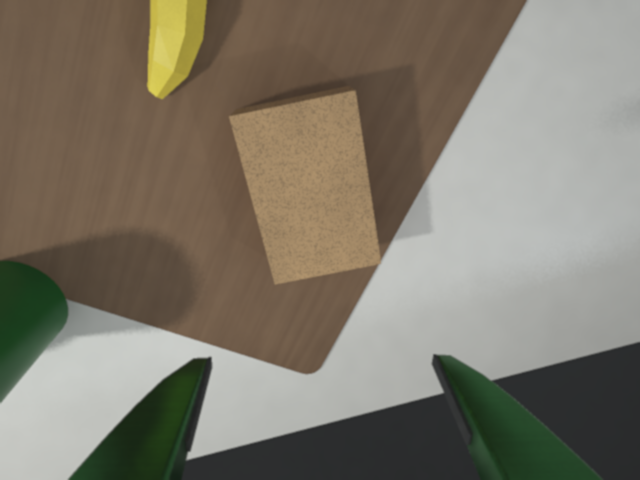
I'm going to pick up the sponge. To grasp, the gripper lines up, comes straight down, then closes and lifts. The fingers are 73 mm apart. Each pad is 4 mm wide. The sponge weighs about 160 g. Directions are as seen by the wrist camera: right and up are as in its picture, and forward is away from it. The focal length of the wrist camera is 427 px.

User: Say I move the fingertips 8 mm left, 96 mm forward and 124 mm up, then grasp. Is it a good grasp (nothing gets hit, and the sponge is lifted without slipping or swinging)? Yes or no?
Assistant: No

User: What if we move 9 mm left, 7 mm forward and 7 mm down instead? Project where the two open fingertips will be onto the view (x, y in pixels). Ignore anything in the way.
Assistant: (190, 375) and (400, 372)

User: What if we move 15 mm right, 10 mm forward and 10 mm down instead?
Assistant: (261, 383) and (465, 380)

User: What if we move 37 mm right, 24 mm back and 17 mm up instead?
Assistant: (327, 324) and (586, 322)

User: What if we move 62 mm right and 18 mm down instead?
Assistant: (402, 416) and (615, 411)

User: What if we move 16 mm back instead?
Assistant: (198, 377) and (446, 373)

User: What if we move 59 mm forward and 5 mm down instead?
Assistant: (244, 337) and (399, 335)

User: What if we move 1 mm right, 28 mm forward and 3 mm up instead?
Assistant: (233, 332) and (416, 330)
